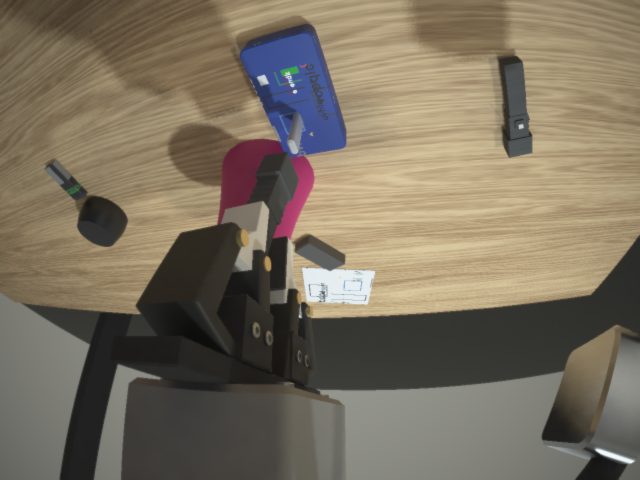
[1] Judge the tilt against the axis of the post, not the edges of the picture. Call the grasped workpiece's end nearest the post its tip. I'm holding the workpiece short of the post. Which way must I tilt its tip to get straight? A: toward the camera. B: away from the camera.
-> A
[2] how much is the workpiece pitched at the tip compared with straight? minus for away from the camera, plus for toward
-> -3.0°
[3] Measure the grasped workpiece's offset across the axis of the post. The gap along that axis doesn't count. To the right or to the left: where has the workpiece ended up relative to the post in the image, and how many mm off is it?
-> To the left, 2.9 mm
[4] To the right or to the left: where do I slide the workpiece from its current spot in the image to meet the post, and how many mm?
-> To the right, 2.9 mm
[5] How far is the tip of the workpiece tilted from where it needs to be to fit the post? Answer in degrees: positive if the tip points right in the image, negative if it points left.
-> +6.1°
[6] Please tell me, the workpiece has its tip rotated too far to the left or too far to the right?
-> Too far to the right.
